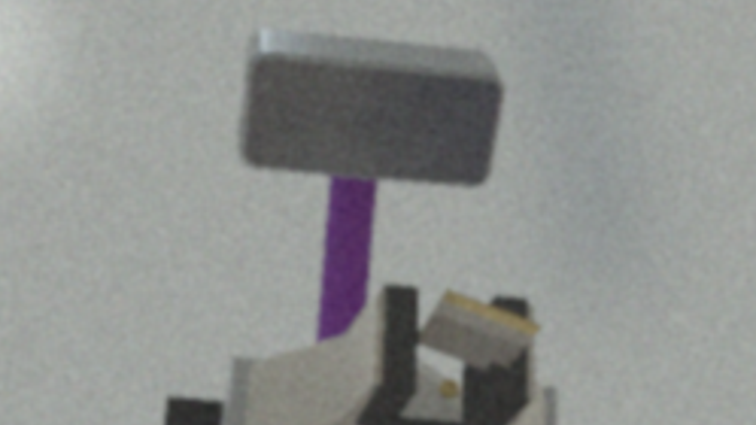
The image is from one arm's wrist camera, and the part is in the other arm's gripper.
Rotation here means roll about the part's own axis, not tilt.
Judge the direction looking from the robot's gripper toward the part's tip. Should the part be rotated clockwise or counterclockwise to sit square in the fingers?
Clockwise
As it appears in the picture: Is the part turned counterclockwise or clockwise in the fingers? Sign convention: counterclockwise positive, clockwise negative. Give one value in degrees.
-16.5
